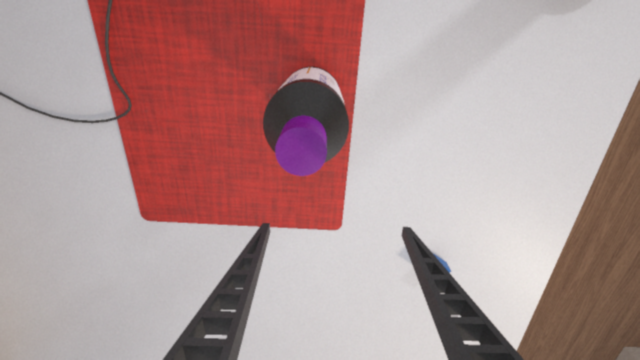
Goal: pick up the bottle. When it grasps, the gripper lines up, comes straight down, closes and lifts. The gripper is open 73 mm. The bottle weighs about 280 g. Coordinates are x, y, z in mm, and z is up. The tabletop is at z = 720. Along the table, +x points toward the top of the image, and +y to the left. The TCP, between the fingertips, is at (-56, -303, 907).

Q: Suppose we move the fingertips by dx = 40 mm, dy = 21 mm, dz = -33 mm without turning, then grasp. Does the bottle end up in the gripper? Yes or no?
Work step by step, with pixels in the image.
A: Open fingertips: (239, 139) and (361, 142)
Their height above the table: 154 mm
Way in: clear.
The fingers overlap it by 18 mm from their tips.
Width at the pads: 27 mm
Once gripped, the pads press on it head-on.
Weight: about 280 g
Center of mass: (309, 111), 2 mm horizontally from the middle of where it's gripped
The pads can hold that.
Answer: Yes

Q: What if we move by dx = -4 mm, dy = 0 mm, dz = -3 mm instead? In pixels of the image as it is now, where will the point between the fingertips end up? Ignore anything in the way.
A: (335, 232)

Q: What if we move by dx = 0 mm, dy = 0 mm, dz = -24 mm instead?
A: (334, 207)

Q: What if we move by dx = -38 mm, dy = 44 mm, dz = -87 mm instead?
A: (281, 206)

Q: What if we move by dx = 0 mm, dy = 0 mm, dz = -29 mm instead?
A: (334, 203)

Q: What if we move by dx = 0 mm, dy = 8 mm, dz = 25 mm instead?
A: (320, 260)

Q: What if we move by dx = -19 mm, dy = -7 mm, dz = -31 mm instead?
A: (343, 226)

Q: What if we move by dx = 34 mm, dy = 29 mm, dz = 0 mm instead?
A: (279, 173)
